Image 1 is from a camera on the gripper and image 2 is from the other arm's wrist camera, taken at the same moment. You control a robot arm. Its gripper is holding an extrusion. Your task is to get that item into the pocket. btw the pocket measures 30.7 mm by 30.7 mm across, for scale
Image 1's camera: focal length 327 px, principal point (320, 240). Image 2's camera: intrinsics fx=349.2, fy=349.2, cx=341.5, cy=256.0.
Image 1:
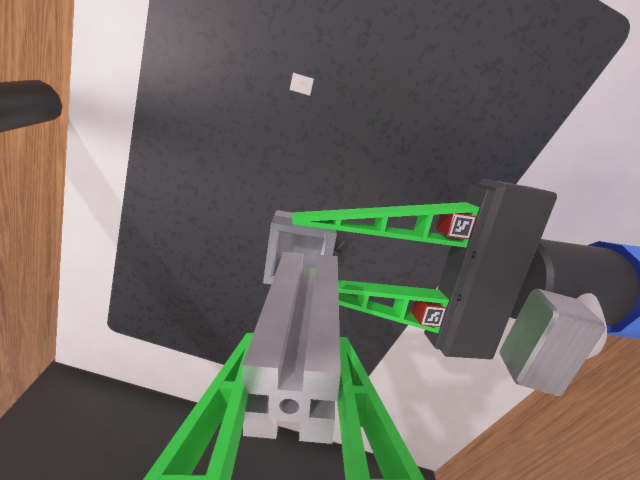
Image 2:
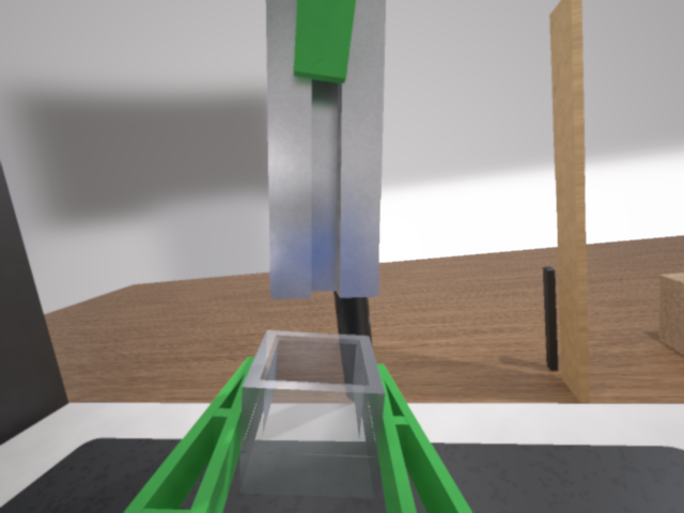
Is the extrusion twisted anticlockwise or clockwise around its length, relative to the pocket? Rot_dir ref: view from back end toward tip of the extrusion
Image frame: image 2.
anticlockwise

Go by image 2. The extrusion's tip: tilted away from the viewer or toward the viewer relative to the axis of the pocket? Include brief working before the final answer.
Tip at (321, 286)
50 mm back along its center line: (321, 123)
If it were straight, that would be at (332, 121)
The difference has a component of 2.0 px away from the viewer
At about 0.65 px/mm, that's 2.0 / 0.65 = 3.1 mm
Its back end leans asin(3.1 / 50) = 4° that way, so its tip points toward the viewer
Answer: toward

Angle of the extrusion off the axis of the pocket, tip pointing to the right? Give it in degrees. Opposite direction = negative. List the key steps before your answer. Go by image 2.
Tip at (321, 286)
50 mm back along its center line: (321, 123)
If it were straight, that would be at (332, 121)
The difference has a component of 10.8 px to the left
At about 3.39 px/mm, that's 10.8 / 3.39 = 3.2 mm
Its back end leans asin(3.2 / 50) = 4° that way, so its tip points to the right
Answer: 4

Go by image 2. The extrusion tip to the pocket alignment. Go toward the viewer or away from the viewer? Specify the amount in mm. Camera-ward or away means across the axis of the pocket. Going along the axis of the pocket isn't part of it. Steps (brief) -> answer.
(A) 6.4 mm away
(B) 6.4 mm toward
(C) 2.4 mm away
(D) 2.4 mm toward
Image 2: tip at (321, 286), pocket at (316, 357)
Image 1: tip at (308, 278), pocket at (299, 258)
Let g be the gap along the axis, d the offset away from image 2's camera, and s the offset to the right in image 2
s ≈ -0.1 mm
In image 2 it looks 21.5 mm out along the axis: 0.89 g + 0.45 d = 21.5
In image 1 it looks 6.4 mm across the axis (right is positive): -1.0 d + 0.07 s = 6.4
Solving: g = 27.4 mm, d = -6.4 mm
Answer: A
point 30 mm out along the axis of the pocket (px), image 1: (297, 278)
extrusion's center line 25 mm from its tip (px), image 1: (305, 301)
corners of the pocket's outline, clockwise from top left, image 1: (278, 232), (326, 240), (318, 283), (272, 276)
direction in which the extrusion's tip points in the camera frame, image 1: [0.04, -0.36, 0.93]
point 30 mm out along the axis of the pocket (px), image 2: (322, 273)
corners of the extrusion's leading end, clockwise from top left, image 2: (275, 278), (358, 277), (378, 296), (270, 299)
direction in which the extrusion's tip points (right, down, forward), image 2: [-0.01, 0.99, 0.12]
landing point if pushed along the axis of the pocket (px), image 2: (315, 366)
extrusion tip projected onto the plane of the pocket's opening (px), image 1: (309, 260)
